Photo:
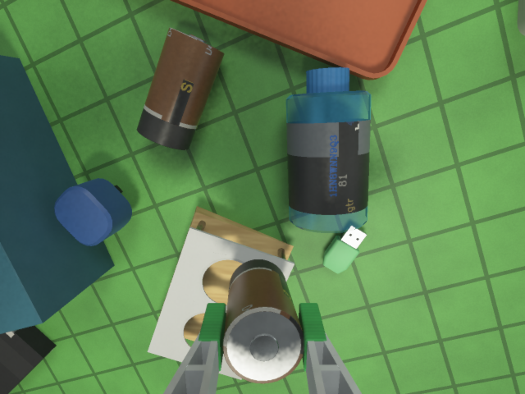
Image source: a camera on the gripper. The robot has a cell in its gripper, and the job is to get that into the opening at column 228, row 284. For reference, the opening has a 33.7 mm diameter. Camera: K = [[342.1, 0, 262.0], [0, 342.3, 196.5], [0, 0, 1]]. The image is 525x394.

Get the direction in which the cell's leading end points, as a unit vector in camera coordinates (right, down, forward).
[-0.06, -0.13, 0.99]

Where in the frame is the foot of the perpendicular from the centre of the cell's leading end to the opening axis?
[225, 301]

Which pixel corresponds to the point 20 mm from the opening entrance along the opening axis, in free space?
[225, 303]

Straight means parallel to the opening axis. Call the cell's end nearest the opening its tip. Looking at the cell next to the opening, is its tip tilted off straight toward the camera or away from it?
Its tip is tilted off away from the camera.

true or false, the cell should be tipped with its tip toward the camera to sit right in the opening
true

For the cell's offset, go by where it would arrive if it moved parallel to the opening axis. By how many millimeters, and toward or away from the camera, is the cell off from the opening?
12 mm toward the camera.

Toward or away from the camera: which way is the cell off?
Toward the camera

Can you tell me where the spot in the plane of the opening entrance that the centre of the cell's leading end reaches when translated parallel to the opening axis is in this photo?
[258, 270]

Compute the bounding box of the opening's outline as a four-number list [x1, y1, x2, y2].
[202, 260, 254, 306]

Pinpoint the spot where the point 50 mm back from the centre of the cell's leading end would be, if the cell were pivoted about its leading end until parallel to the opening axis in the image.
[256, 350]

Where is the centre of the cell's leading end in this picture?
[257, 286]
